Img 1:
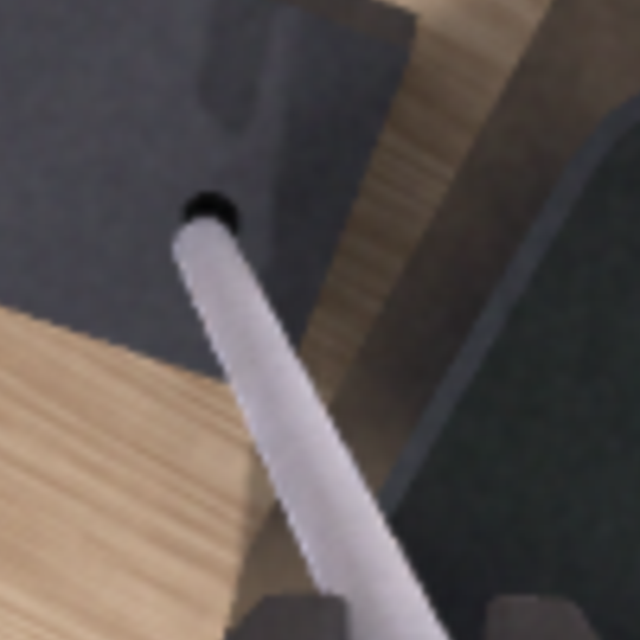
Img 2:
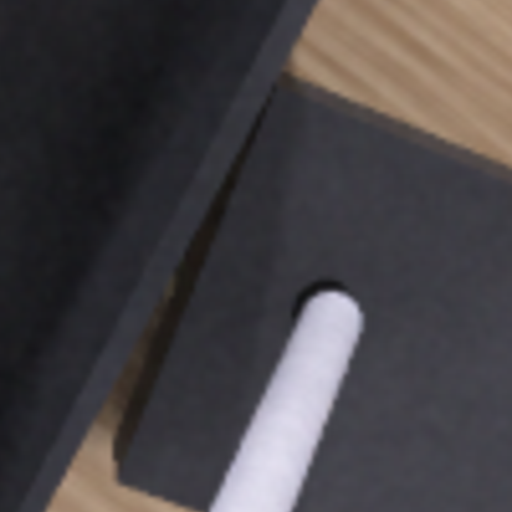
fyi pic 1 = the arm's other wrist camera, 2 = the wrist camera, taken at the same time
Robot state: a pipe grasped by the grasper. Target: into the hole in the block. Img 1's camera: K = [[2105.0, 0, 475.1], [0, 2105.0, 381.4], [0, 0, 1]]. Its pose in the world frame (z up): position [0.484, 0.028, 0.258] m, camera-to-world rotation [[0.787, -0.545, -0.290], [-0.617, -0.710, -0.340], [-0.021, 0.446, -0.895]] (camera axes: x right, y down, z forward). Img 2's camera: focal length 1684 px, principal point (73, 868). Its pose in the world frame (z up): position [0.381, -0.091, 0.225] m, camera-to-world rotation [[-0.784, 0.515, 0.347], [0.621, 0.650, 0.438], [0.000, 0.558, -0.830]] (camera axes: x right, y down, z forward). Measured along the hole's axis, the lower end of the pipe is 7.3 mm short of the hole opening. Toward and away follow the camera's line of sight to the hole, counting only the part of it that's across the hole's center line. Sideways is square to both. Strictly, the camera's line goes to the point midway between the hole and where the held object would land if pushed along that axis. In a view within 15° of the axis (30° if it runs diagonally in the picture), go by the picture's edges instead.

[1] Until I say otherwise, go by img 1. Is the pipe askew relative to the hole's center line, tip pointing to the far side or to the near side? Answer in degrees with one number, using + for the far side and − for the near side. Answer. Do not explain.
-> 11
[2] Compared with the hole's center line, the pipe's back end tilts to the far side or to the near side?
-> near side
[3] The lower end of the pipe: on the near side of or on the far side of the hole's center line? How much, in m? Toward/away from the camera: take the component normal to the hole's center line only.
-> 0.0006 m to the far side
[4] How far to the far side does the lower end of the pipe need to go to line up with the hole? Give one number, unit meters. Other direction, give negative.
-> -0.0006
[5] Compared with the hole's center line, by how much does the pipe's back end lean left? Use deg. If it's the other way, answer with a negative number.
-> -13
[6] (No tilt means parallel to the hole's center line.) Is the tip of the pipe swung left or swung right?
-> It's swung left.
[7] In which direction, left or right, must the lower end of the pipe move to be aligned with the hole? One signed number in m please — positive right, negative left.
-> -0.0003
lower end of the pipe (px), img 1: (203, 247)
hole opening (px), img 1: (211, 220)
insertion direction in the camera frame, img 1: [0.02, -0.45, 0.89]
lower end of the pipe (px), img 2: (331, 322)
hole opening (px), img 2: (323, 310)
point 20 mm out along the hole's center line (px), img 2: (345, 360)
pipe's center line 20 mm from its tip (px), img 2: (302, 391)
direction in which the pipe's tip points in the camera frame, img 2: [0.27, -0.62, 0.74]
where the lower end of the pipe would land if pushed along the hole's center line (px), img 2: (323, 305)
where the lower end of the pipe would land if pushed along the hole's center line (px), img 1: (211, 225)
